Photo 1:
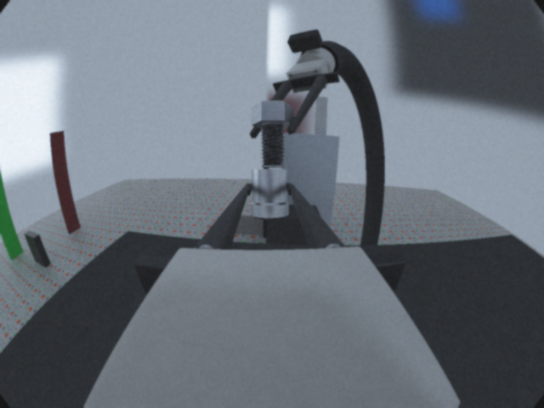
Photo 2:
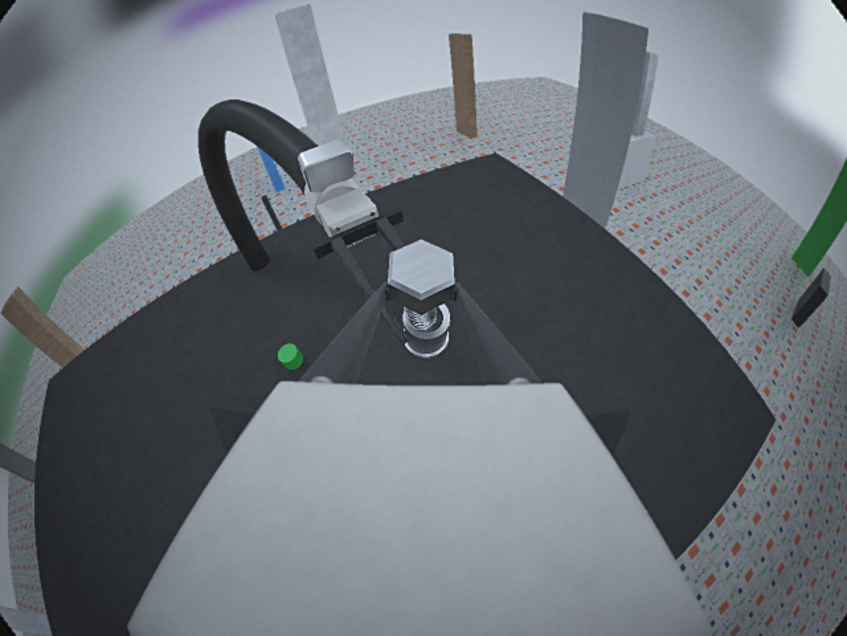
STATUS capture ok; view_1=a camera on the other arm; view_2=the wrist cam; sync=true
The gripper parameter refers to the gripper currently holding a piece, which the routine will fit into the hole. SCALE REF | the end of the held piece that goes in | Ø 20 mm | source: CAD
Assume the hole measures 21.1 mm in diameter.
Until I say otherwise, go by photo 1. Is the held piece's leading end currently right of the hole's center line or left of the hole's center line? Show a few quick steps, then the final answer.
Tip at x=272, y=167, hole at x=269, y=169
Gap along the axis ≈ 1.8 mm
Pushed straight in, it lands at x=272, y=169
Its miss has a component of 3.8 px right
Scale that way ≈ 1.2 px/mm
Offset = 3.8 / 1.2 = 3.2 mm
So: right

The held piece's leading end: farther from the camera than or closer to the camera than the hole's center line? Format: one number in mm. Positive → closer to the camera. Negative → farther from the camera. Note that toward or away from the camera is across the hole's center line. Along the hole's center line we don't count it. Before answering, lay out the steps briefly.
Photo 1: tip at x=272, y=167, hole at x=269, y=169
Photo 2: tip at x=420, y=316, hole at x=426, y=317
Let g be the gap along the axis, d the offset away from photo 1's camera, and s the offset to the right in photo 1
s ≈ 3.1 mm
In photo 1 it looks 1.8 mm out along the axis: 1.0 g - 0.03 d = 1.8
In photo 2 it looks 0.6 mm out along the axis: 0.45 g - 0.76 d - 0.47 s = 0.6
Solving: g = 1.7 mm, d = -1.7 mm
So: 1.7
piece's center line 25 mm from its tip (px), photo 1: x=272, y=137
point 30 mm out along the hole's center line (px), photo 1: x=269, y=134
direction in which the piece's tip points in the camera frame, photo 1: [0.01, 0.99, 0.14]
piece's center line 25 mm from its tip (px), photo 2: x=421, y=295
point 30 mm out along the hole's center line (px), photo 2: x=427, y=292
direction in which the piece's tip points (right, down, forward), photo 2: [-0.01, 0.45, 0.90]
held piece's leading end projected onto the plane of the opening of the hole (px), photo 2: x=420, y=317
